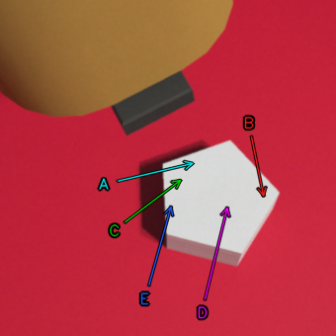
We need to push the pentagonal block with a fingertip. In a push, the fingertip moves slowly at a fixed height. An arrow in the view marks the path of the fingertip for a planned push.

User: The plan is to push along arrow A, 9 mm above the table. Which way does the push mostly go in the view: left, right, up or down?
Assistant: right

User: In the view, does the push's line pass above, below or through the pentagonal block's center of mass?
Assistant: Above it

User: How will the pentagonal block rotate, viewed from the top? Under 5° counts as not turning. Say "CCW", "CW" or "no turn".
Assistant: CW
